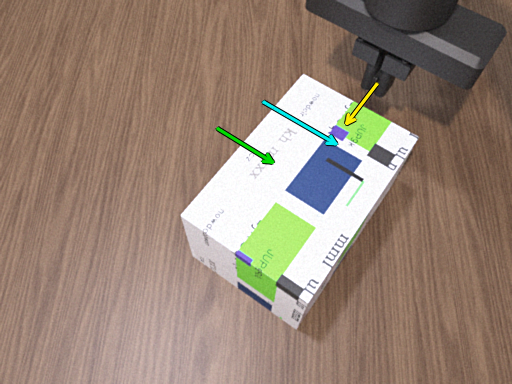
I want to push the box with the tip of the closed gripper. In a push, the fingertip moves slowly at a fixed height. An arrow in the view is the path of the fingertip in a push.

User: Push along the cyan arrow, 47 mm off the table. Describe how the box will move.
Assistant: It slides, and turns clockwise by about 35° (seen from above).
